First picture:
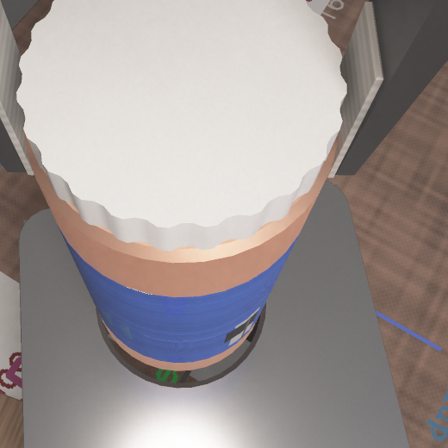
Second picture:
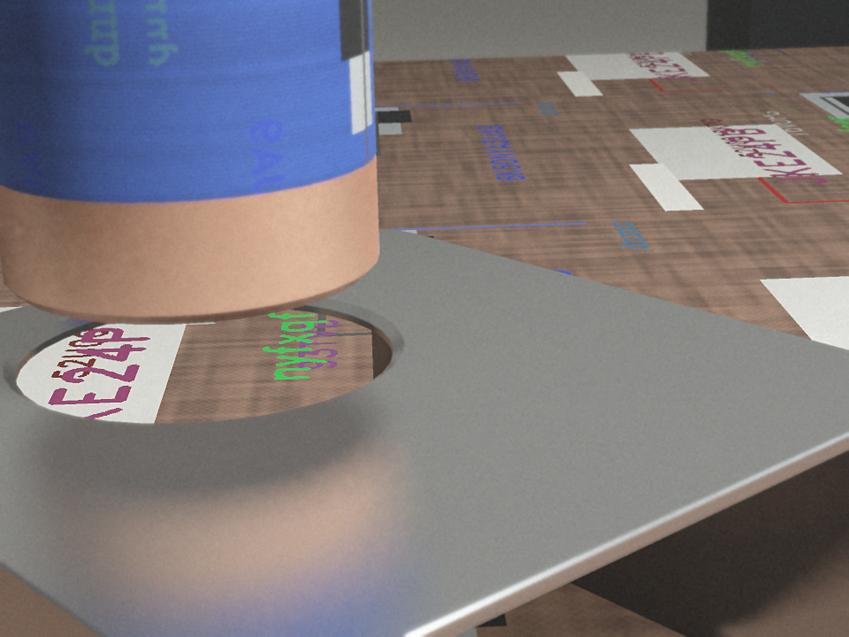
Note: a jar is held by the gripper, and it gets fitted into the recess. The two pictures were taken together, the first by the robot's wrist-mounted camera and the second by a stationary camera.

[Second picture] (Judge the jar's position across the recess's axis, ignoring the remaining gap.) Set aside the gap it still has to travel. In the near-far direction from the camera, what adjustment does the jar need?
Move it nearer the camera.
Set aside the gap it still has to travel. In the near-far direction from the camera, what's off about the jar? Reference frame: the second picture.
It's too far from the camera.
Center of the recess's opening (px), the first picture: [180, 299]
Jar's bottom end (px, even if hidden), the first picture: [179, 286]
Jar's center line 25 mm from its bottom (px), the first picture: [179, 267]
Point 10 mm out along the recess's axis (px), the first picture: [181, 293]
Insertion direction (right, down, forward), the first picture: [0.00, 0.41, 0.91]
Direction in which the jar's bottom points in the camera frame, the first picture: [0.00, 0.41, 0.91]
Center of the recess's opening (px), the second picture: [206, 349]
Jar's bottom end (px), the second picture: [194, 270]
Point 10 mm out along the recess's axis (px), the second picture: [202, 295]
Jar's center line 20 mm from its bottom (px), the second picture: [186, 158]
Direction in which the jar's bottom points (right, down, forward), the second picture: [0.03, 0.95, 0.31]
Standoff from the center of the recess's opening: 15 mm
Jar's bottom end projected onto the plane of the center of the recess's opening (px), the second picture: [200, 348]
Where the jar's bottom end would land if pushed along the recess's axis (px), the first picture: [179, 296]
